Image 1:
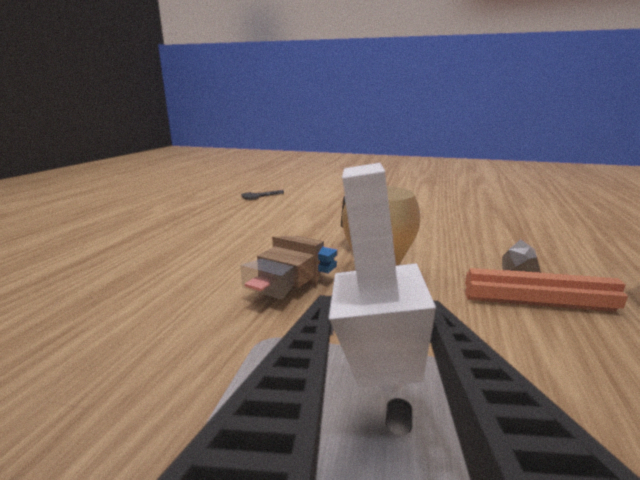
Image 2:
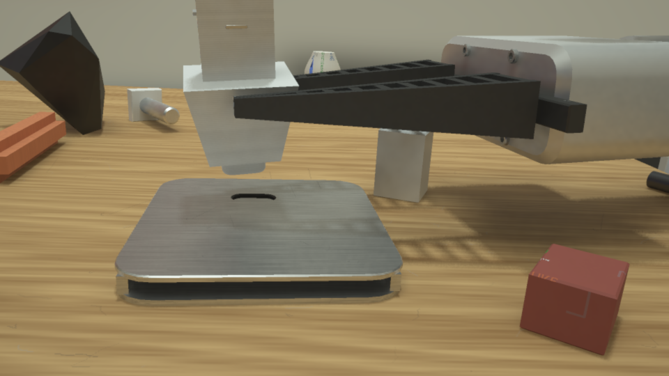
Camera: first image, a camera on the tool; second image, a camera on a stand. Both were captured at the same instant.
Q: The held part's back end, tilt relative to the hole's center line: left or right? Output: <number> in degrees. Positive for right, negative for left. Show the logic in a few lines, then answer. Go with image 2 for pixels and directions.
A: Bottom at (244, 169)
50 mm back along its center line: (235, 30)
If it were straight, that would be at (244, 27)
The difference has a component of 8.5 px left
At about 3.08 px/mm, that's 8.5 / 3.08 = 2.8 mm
Its back end leans asin(2.8 / 50) = 3° that way, so its bottom points right
So: -3

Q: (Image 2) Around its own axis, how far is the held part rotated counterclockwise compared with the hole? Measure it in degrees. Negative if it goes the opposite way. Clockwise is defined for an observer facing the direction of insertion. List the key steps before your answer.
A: Across its bottom, its midline runs from (223, 171) to (264, 167)
Matched to the hole, that would run from (223, 170) to (264, 169)
So it's rolled about 7° counterclockwise
So: +7

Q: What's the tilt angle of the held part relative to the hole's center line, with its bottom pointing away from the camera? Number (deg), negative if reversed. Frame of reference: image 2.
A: +10

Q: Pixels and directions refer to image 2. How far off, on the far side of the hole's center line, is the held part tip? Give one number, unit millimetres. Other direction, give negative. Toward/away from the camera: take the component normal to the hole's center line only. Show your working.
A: Image 2: bottom at (244, 169), hole at (253, 197)
Image 1: bottom at (389, 379), hole at (399, 415)
Let g be the gap along the axis, d the offset away from image 2's camera, and s the offset to the right in image 2
s ≈ -3.6 mm
In image 2 it looks 10.1 mm out along the axis: 0.95 g + 0.32 d = 10.1
In image 1 it looks -4.4 mm across the axis (right is positive): 1.0 d + 0.08 s = -4.4
Solving: g = 12.0 mm, d = -4.1 mm
So: -4.1

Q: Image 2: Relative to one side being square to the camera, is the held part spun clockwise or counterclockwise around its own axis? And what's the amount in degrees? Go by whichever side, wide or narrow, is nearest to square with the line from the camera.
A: 4° counterclockwise

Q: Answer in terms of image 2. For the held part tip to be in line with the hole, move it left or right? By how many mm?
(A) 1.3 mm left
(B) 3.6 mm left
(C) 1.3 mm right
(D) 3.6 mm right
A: D

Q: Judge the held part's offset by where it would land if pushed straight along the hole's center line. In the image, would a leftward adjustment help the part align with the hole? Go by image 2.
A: No
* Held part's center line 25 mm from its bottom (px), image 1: (381, 316)
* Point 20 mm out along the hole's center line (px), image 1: (403, 369)
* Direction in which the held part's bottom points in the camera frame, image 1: [0.16, 0.94, 0.29]
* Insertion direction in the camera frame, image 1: [0.00, 0.92, 0.38]
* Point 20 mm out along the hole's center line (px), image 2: (254, 146)
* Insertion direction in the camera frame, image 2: [-0.05, 0.95, 0.30]
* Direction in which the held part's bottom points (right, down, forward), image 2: [-0.02, 0.88, 0.47]
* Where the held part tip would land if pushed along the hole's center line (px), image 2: (243, 200)
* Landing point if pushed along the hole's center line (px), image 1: (387, 406)

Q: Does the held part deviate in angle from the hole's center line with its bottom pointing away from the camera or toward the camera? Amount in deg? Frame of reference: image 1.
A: 3° toward

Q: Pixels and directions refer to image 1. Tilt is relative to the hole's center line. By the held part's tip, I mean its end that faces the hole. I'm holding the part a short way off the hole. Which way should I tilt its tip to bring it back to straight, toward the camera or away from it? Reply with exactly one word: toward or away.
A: away
